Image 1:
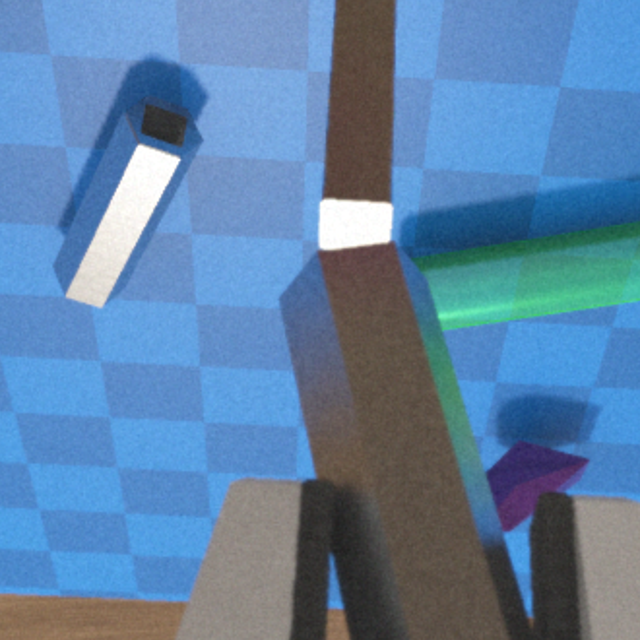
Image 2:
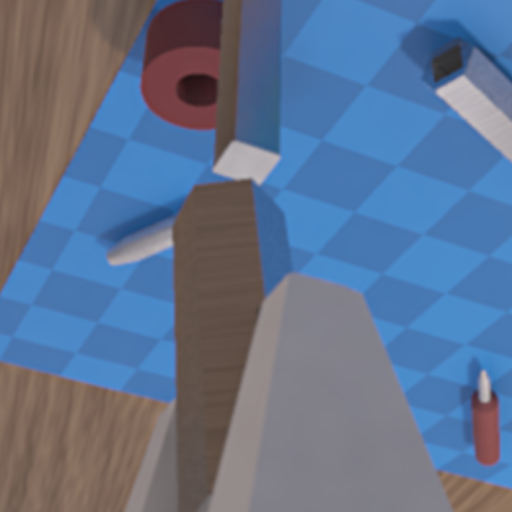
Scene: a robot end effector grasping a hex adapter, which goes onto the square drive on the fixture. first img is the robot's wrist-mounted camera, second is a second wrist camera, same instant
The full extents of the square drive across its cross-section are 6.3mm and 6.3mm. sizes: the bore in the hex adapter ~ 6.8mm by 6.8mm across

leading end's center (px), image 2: (228, 217)
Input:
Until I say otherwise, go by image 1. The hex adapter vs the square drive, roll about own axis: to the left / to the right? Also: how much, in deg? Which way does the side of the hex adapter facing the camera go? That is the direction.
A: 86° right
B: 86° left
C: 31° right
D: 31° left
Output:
D
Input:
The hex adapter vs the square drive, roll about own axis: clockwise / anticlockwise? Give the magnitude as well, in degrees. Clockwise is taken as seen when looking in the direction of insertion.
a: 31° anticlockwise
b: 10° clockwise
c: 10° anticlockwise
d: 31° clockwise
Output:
a
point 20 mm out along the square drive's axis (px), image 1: (347, 408)
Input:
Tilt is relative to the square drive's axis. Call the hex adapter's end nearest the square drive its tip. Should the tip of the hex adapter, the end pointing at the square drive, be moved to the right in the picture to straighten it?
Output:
Yes
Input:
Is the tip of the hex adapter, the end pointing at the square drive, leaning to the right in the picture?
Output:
No
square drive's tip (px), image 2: (246, 163)
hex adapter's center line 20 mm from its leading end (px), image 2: (238, 348)
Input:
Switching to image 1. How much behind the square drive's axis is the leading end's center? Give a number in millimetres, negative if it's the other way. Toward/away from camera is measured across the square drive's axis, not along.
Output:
-2
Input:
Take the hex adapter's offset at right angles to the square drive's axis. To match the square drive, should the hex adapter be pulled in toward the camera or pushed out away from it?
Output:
Pushed out
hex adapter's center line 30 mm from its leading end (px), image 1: (433, 602)
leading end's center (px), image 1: (352, 286)
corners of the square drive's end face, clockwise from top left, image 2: (233, 140), (281, 156), (258, 186), (211, 171)
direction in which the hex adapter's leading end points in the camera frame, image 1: [-0.21, -0.76, 0.61]
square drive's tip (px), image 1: (355, 226)
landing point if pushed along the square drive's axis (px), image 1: (356, 211)
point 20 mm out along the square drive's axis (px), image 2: (240, 305)
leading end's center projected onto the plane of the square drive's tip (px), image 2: (230, 159)
